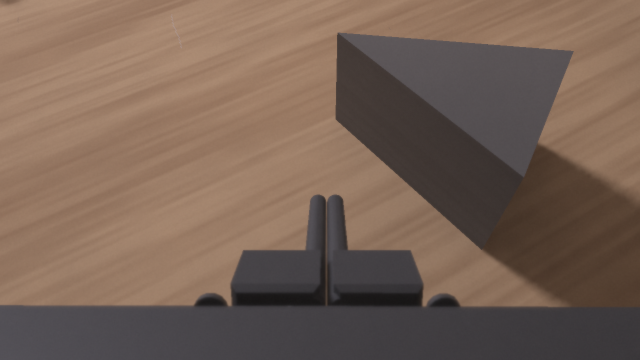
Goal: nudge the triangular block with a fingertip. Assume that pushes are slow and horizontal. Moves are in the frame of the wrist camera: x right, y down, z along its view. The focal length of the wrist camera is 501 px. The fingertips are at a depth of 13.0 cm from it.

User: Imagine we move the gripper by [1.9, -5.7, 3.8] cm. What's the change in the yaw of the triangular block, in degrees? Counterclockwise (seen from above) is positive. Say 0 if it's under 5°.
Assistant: -32
